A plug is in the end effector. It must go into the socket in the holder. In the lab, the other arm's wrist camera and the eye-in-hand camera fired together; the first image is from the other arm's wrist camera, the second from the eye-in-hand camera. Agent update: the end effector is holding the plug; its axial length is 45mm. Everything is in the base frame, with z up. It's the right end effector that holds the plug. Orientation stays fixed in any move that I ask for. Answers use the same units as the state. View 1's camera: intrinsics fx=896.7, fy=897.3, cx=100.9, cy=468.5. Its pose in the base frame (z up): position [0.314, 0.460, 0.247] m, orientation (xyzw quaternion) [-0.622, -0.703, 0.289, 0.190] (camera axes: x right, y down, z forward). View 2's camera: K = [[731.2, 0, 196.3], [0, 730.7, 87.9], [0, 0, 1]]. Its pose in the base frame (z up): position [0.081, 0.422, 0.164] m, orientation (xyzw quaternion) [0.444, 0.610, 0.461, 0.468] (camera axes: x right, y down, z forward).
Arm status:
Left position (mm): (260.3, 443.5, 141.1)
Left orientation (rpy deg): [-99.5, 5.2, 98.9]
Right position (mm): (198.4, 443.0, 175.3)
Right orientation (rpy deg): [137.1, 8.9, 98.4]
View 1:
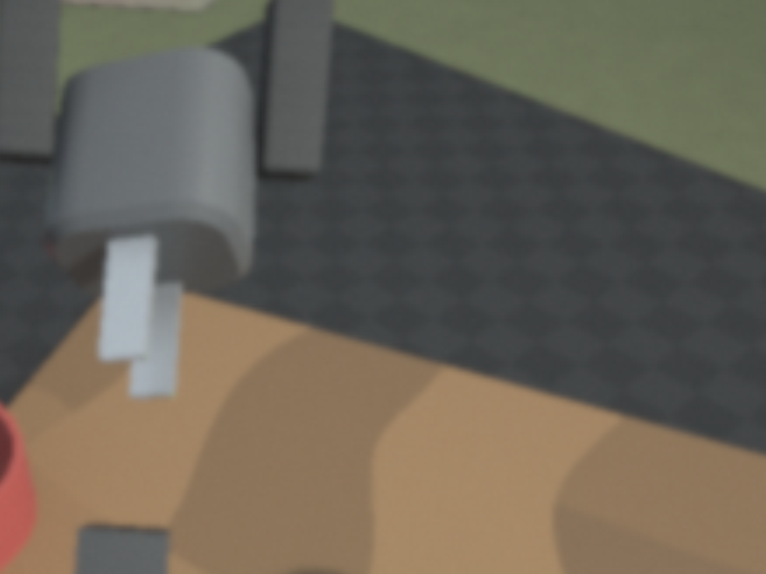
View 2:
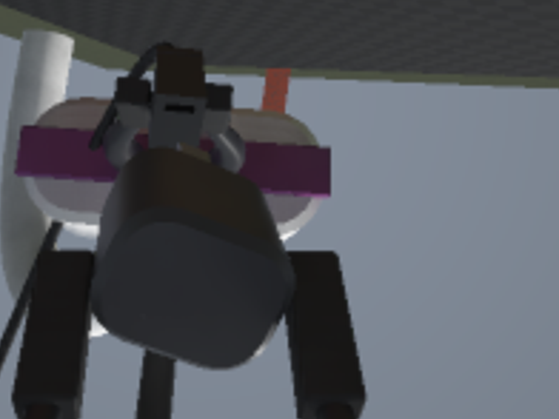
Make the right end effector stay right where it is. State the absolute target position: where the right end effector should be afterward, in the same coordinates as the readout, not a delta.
(198.4, 443.0, 175.3)
